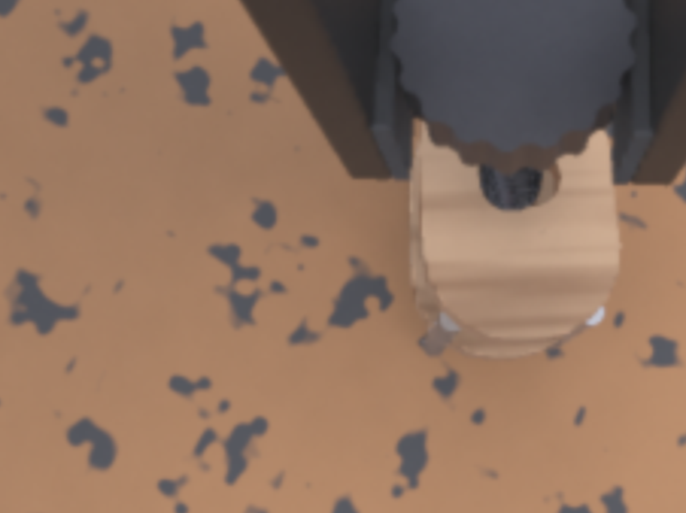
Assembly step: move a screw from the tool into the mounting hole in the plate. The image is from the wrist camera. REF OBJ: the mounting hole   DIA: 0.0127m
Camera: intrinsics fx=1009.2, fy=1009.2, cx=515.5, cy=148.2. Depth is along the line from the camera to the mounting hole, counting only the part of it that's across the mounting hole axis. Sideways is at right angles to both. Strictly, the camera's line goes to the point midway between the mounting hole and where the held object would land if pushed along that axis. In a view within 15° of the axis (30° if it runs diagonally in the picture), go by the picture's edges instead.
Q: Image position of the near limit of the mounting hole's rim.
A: (513, 202)
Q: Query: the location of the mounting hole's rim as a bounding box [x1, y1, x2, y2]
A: [496, 144, 560, 206]
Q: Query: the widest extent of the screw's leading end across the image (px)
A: 61
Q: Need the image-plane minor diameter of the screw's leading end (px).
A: 59
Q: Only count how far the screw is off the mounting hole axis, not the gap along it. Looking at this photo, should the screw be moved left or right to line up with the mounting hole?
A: It should be moved right.
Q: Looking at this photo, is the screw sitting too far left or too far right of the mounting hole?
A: It's sitting too far left.
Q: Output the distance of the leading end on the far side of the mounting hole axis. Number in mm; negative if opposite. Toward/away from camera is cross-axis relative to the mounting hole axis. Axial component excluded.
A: -4.6
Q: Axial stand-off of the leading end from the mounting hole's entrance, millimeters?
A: 4.4 mm
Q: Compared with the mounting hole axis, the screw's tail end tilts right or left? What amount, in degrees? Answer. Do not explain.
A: 6.3 deg left
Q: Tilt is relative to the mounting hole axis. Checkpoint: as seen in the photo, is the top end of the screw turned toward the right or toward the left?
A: left
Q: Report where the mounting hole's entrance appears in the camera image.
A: (529, 175)
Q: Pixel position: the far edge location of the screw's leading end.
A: (525, 156)
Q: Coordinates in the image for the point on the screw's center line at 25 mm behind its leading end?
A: (511, 147)
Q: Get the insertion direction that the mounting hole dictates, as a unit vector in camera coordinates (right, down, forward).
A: [-0.17, 0.32, 0.93]
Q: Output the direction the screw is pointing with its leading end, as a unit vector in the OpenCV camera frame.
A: [-0.01, 0.26, 0.96]
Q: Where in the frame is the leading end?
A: (510, 182)
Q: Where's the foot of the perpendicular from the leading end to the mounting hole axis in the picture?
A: (533, 168)
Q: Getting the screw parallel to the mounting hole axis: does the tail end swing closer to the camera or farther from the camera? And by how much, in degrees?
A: 7.7 deg farther
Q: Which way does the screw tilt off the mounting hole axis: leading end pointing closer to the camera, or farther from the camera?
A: farther
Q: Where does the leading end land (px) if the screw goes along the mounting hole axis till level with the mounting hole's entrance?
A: (507, 188)
